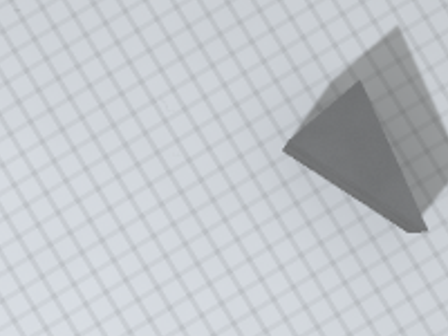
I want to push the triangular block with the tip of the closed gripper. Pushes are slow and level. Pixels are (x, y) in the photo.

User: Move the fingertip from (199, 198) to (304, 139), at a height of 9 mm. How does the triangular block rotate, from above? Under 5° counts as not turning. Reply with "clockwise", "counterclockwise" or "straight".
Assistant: clockwise

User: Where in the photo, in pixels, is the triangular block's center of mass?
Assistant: (351, 155)

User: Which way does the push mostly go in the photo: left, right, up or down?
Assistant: right
